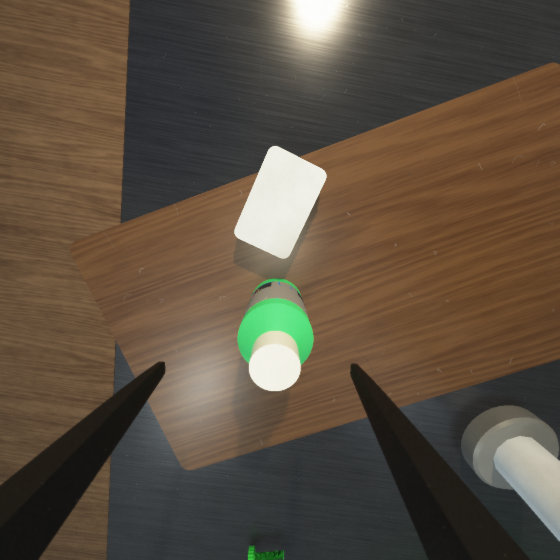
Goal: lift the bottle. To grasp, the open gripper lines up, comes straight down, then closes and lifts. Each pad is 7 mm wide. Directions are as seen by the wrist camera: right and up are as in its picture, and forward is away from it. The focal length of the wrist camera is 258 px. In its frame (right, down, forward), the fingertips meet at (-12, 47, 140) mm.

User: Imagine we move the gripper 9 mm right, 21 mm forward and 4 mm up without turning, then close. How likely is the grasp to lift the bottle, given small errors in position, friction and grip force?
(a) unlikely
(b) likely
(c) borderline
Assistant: b

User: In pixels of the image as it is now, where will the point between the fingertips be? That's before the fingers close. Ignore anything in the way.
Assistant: (275, 348)

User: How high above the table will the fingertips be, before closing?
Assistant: 96 mm
